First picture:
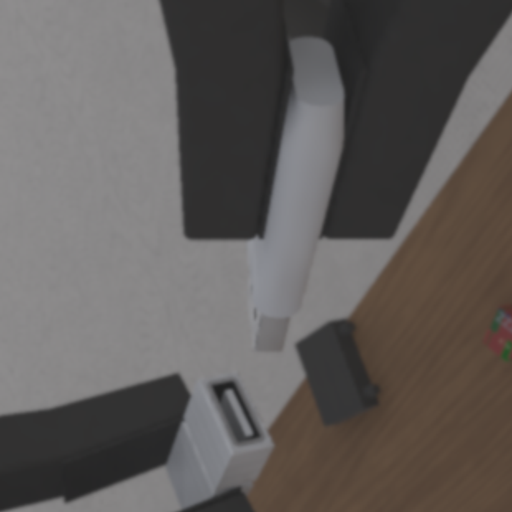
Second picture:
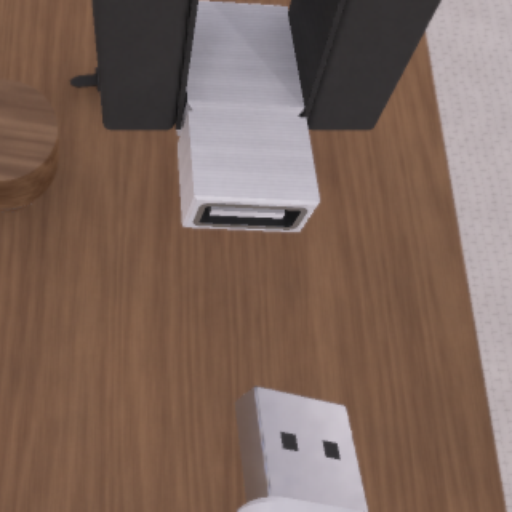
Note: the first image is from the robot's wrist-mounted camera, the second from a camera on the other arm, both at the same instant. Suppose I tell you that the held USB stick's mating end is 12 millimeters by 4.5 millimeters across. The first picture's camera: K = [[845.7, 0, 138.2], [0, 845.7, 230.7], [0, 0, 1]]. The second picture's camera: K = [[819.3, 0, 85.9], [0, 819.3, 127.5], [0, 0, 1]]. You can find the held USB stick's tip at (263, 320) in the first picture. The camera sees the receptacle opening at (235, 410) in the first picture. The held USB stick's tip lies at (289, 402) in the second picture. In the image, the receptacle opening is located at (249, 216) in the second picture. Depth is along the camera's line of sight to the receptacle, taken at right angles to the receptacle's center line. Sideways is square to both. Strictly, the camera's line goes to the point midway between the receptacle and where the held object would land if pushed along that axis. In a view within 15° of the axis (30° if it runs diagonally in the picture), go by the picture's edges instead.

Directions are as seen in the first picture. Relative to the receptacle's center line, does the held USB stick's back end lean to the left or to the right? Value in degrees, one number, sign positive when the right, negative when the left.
-7
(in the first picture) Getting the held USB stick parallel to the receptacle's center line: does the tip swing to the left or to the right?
Left
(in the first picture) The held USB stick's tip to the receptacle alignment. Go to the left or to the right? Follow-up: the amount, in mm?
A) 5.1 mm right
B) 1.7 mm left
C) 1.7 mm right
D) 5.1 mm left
C
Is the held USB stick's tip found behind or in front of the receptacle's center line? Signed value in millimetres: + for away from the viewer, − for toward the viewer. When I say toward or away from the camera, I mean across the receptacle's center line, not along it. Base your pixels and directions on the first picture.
1.4
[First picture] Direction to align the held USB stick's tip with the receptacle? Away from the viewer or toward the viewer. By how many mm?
1.4 mm toward
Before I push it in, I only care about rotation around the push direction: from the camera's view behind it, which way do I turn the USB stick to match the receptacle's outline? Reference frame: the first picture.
Counterclockwise
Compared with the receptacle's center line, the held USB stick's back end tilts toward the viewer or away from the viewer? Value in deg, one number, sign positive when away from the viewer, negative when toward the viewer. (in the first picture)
-8
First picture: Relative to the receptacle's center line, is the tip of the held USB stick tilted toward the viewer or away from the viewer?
Away
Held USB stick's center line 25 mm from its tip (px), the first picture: (284, 218)
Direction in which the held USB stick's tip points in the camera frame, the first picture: [0.00, 0.65, 0.76]
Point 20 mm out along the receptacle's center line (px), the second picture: (267, 373)
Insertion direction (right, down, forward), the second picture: [0.01, -0.84, 0.55]
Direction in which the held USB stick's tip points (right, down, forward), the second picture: [0.01, -0.73, 0.69]
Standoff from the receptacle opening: 23.3 mm
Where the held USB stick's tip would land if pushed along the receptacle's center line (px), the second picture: (266, 216)
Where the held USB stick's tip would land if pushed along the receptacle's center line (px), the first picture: (229, 400)
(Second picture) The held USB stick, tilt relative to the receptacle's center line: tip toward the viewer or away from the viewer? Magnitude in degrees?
10 deg away
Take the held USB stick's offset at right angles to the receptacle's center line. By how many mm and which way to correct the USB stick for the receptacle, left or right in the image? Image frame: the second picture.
2.1 mm left
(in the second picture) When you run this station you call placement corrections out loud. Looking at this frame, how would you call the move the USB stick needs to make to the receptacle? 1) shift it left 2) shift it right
1
